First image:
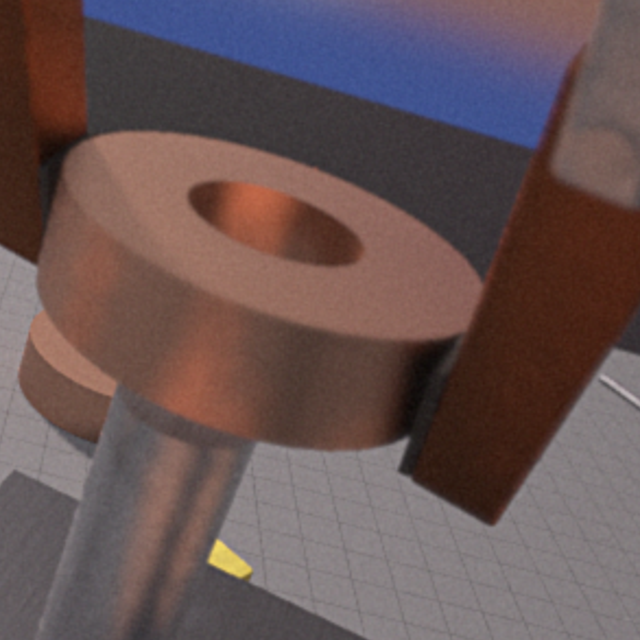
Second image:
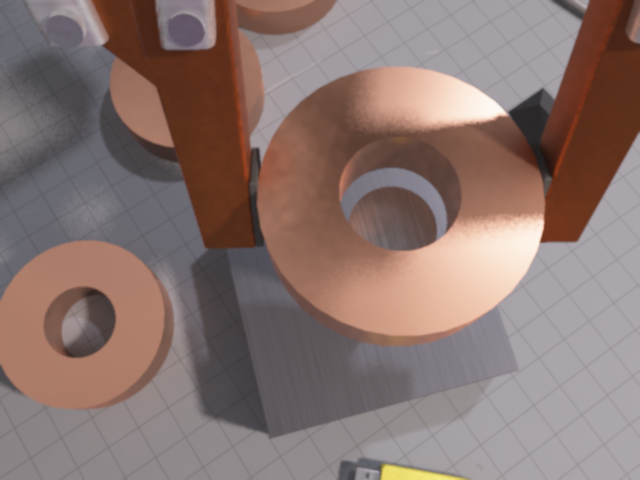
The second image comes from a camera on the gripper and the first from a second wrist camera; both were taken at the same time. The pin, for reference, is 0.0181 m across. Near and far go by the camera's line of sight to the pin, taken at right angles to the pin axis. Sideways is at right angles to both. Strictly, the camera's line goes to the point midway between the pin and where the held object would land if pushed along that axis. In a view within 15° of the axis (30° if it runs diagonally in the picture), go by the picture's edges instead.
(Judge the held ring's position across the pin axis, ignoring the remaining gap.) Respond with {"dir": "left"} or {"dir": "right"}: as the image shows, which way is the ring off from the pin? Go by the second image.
{"dir": "left"}

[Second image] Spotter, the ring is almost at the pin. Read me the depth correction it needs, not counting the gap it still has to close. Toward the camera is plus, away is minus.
-2 mm
